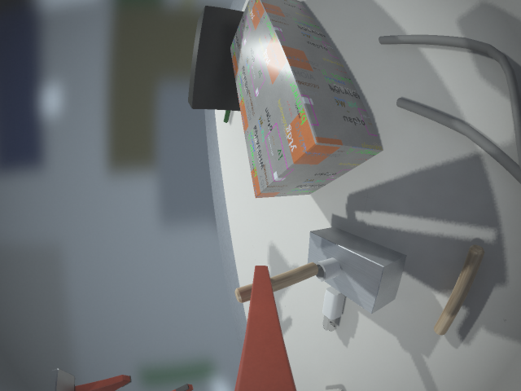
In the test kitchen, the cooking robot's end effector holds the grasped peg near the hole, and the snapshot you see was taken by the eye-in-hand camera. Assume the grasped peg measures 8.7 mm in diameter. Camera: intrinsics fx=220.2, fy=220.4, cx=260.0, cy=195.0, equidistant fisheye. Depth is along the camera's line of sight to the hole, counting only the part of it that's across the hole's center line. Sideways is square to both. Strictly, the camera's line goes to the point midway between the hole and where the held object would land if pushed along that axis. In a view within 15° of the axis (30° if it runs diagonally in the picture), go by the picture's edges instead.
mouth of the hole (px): (319, 271)
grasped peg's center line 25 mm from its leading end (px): (280, 281)
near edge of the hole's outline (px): (323, 270)
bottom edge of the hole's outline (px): (321, 279)
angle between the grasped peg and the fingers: 66°
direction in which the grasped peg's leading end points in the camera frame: [0.91, -0.18, 0.38]
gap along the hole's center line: 2.5 mm
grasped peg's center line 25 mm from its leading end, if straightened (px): (279, 277)
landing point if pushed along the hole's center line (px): (318, 267)

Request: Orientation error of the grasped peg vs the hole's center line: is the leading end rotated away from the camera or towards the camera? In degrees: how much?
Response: towards, 3°

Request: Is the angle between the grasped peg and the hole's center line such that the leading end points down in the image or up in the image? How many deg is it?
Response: up, 6°
